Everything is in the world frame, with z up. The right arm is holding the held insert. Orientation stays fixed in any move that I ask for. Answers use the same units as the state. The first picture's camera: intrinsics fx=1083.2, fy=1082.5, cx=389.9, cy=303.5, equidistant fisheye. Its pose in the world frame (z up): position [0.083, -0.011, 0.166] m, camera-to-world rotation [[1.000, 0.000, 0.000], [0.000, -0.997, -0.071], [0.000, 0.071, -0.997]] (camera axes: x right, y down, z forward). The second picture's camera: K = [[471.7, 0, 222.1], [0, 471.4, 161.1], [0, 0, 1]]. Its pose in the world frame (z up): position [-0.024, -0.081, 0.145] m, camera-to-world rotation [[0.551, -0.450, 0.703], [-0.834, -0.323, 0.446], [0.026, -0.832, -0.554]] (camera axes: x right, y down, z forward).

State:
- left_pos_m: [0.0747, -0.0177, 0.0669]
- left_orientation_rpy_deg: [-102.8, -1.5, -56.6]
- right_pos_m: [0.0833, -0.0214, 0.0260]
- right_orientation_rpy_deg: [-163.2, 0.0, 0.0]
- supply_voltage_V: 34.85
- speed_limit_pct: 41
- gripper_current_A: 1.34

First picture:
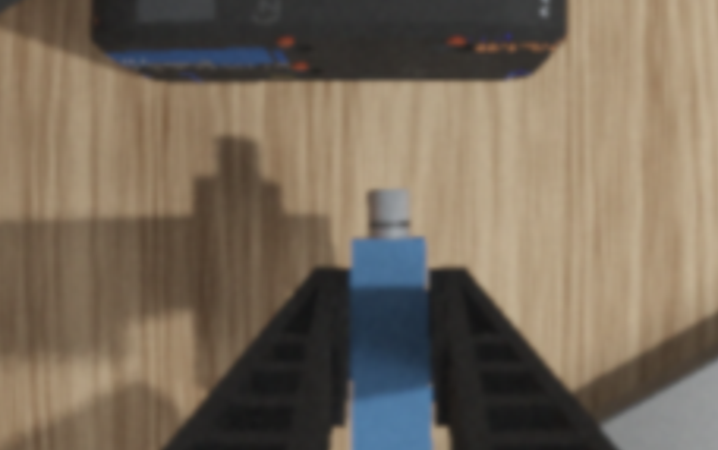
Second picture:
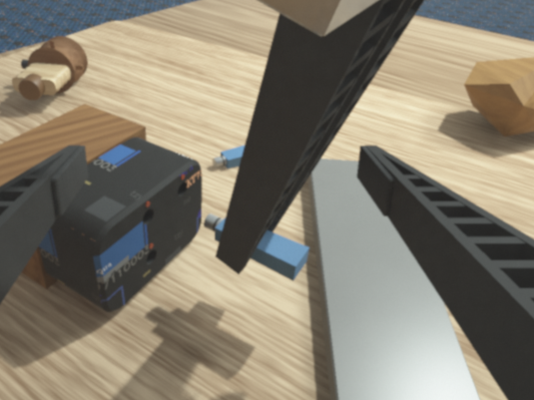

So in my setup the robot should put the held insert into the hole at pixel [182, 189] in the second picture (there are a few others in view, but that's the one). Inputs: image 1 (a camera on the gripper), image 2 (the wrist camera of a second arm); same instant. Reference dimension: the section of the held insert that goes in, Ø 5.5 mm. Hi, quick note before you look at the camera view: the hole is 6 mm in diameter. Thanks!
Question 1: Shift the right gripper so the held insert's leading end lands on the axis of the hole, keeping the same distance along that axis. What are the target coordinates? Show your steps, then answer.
Now at [0.0833, -0.0214, 0.0260]
Move by [0.0079, 0.0000, 0.0016]
x: 0.0833 + 0.0079 = 0.0912
y: -0.0214 + 0.0000 = -0.0214
z: 0.0260 + 0.0016 = 0.0276
Answer: [0.0912, -0.0214, 0.0276]
